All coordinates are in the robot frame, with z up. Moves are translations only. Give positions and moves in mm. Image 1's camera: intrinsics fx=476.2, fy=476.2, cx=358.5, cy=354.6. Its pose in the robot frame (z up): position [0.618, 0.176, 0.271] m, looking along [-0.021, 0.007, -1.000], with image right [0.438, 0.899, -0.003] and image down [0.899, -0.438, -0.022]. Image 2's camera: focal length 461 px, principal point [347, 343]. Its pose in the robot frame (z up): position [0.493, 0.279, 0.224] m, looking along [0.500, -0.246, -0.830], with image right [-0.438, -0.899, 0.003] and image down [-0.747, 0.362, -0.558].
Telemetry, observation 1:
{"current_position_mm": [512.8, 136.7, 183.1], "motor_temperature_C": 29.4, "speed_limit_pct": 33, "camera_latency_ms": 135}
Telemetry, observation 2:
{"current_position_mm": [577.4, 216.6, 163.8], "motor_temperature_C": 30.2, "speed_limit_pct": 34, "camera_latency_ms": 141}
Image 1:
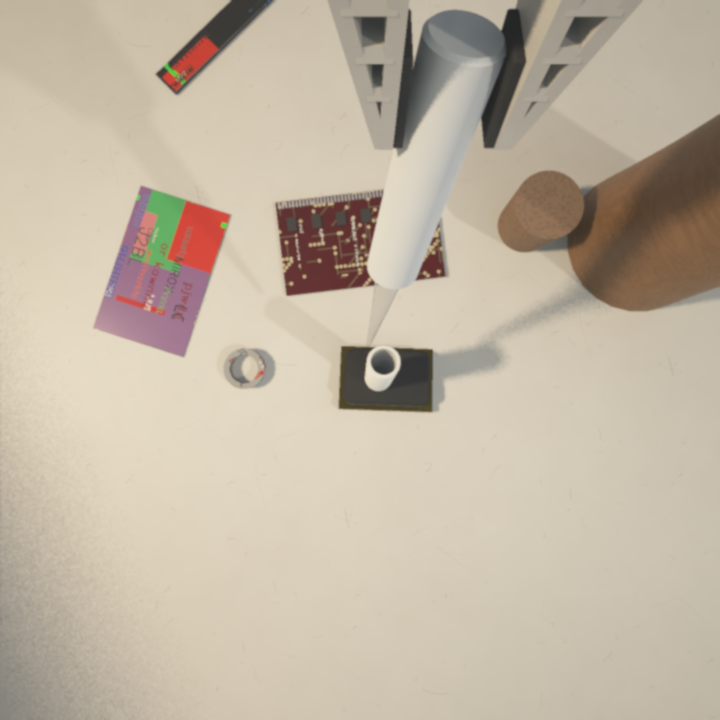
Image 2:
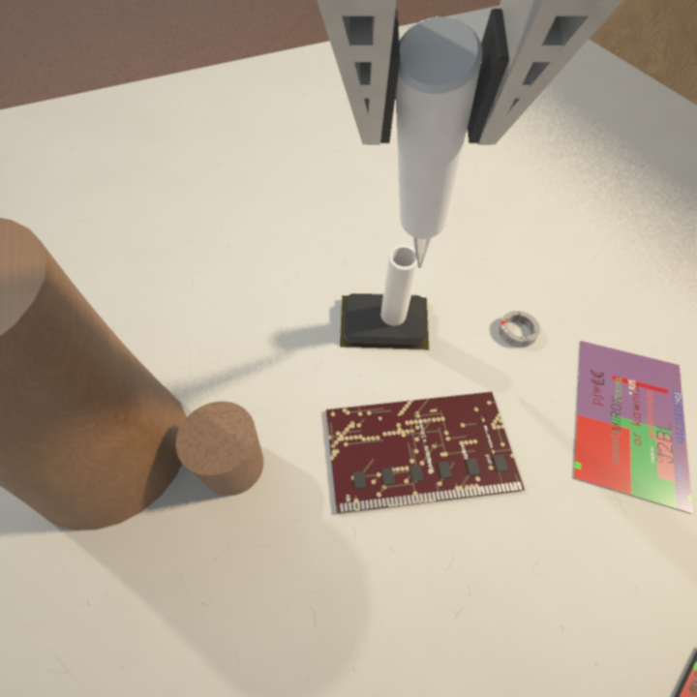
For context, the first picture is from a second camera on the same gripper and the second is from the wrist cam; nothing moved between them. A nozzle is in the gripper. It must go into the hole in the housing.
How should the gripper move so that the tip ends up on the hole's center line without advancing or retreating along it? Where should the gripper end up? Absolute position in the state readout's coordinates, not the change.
[586.8, 219.3, 164.8]
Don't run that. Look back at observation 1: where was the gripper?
[512.8, 136.7, 183.1]
